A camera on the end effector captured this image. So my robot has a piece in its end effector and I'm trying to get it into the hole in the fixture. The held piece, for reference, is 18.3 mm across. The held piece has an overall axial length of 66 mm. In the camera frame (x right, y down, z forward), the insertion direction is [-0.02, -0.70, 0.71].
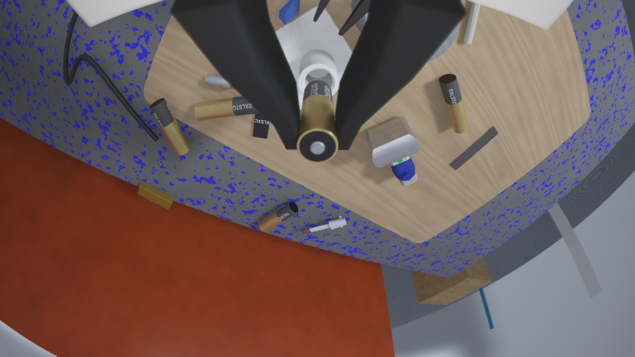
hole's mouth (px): (318, 82)
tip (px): (317, 93)
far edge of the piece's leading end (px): (318, 105)
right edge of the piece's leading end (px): (331, 92)
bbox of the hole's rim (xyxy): [304, 70, 332, 95]
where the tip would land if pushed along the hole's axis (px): (317, 79)

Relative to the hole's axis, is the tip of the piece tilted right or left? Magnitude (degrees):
1° right

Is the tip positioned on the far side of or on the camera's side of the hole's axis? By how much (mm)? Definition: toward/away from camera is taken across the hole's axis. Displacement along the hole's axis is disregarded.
3.1 mm to the camera's side

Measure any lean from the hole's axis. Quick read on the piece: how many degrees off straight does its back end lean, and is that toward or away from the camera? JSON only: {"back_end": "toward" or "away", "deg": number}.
{"back_end": "toward", "deg": 4}

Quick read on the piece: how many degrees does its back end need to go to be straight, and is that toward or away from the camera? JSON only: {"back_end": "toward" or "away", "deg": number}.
{"back_end": "away", "deg": 4}
